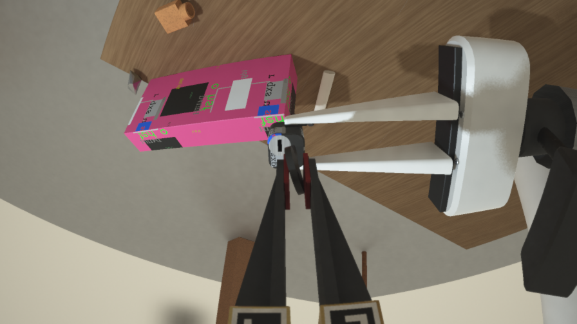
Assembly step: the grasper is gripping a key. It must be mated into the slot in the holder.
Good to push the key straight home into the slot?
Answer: Not yet. Tilt the key's back end 3.0° farther from the camera, pivoting on its leading end. Roll it 16.2° clockwise, as seen from its back end. Shift the key 8.3 mm left and 0.8 mm farther from the camera. Then guide it straight in.
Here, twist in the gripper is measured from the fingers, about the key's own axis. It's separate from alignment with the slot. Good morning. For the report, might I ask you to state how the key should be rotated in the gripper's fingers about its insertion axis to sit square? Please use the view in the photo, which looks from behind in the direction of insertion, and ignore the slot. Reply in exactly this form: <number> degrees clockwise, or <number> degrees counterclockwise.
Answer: 16.2 degrees clockwise
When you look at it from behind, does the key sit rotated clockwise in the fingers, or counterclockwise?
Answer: counterclockwise
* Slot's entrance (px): (279, 145)
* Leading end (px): (293, 148)
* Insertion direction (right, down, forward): [-0.01, -0.40, 0.92]
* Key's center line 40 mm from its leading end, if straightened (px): (295, 178)
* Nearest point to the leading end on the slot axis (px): (279, 149)
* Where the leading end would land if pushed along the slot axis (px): (293, 144)
